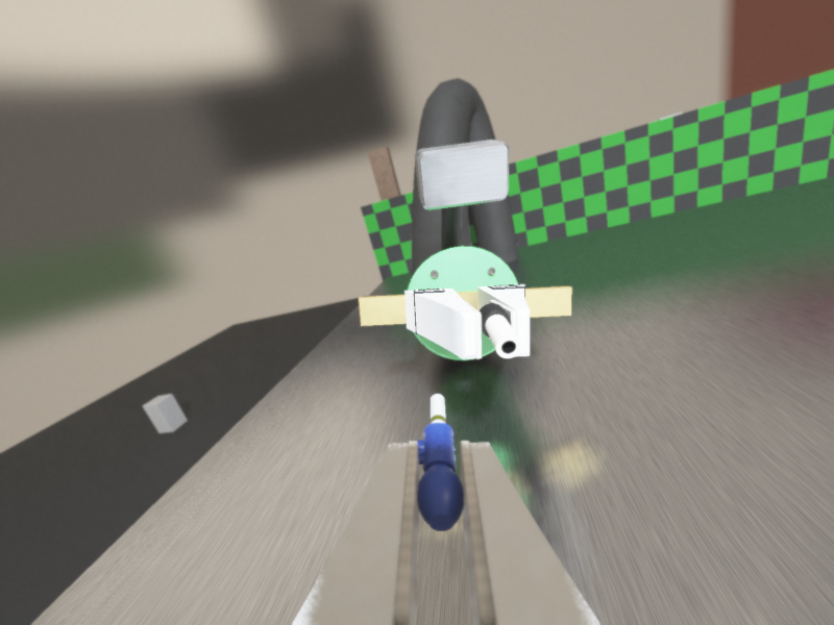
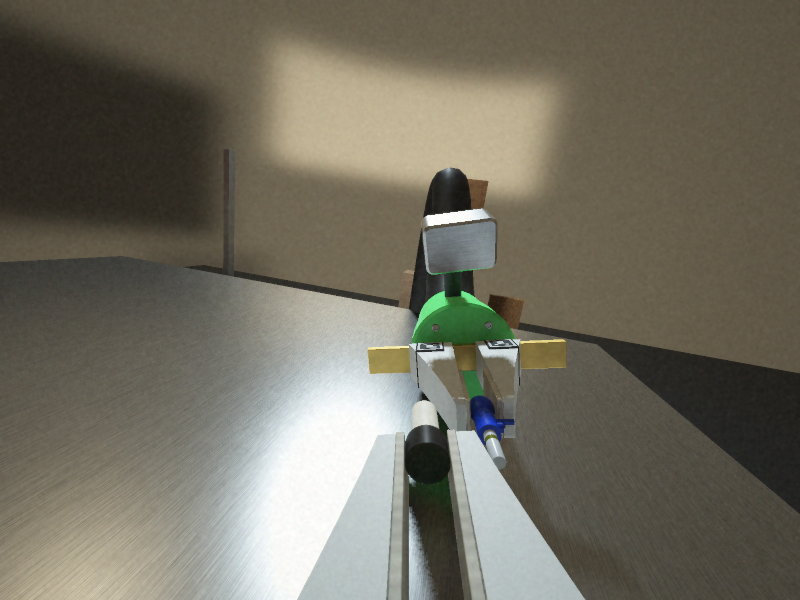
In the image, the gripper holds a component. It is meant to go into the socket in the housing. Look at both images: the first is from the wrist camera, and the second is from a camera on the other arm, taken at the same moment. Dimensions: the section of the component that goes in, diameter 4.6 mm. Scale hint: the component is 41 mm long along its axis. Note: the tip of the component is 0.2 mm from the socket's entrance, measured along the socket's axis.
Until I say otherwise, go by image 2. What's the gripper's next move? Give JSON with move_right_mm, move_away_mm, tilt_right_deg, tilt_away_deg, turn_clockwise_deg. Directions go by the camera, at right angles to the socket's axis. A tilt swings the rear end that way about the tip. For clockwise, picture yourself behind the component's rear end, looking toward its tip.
{"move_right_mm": -18.5, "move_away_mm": -22.3, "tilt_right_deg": -3, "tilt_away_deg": -1, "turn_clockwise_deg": 0}

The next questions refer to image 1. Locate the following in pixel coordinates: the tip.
(437, 399)

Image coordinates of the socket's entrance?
(508, 347)

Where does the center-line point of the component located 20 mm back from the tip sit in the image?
(438, 446)

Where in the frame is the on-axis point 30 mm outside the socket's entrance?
(546, 413)

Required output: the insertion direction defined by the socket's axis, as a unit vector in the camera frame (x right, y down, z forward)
[-0.01, -0.39, 0.92]

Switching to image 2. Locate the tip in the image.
(499, 463)

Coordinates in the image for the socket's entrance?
(424, 412)

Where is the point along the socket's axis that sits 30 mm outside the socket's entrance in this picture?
(421, 375)

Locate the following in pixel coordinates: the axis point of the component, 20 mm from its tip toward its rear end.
(487, 428)

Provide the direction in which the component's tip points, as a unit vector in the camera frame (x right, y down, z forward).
[-0.10, 0.14, -0.99]

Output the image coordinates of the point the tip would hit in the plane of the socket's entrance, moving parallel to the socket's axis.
(499, 463)

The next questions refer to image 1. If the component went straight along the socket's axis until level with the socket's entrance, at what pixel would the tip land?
(437, 399)

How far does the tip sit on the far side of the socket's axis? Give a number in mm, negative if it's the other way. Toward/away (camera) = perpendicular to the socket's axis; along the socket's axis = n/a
11.8

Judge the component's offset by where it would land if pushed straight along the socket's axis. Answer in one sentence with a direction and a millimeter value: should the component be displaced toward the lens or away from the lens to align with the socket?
It should be displaced 11.8 mm toward the lens.

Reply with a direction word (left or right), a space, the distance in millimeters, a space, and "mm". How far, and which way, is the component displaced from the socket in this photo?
left 26.4 mm

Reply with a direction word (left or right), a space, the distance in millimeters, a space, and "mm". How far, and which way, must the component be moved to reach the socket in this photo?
right 26.4 mm

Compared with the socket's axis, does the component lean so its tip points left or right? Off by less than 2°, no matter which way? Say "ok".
right

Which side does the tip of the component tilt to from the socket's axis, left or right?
right
